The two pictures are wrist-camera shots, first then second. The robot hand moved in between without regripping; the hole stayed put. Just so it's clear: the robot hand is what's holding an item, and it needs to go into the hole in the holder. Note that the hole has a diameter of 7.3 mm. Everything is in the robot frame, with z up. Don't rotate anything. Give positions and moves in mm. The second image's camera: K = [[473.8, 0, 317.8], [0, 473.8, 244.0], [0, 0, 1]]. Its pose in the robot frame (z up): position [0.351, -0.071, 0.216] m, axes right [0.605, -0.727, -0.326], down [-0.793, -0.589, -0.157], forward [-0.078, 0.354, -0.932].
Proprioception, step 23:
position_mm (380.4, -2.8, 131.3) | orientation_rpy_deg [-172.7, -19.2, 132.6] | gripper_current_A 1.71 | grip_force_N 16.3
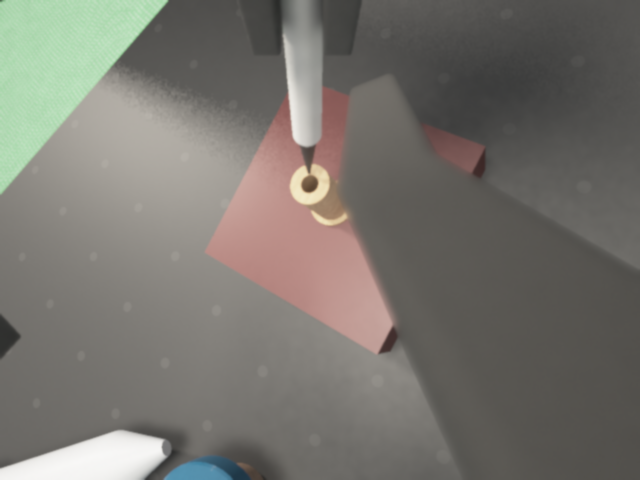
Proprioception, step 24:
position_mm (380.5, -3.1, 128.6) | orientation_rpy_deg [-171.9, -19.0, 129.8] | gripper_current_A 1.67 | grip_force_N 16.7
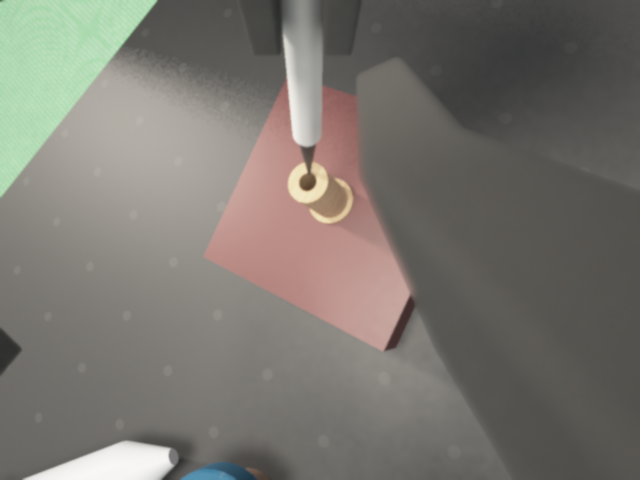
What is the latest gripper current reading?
1.67 A
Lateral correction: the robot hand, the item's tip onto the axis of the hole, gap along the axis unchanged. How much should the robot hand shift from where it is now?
(-3.0, -1.6, 0.0)
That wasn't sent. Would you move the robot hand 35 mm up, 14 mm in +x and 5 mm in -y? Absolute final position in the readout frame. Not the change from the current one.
(394.5, -8.1, 163.6)
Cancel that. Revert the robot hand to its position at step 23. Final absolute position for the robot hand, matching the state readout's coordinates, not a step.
(380.4, -2.8, 131.3)
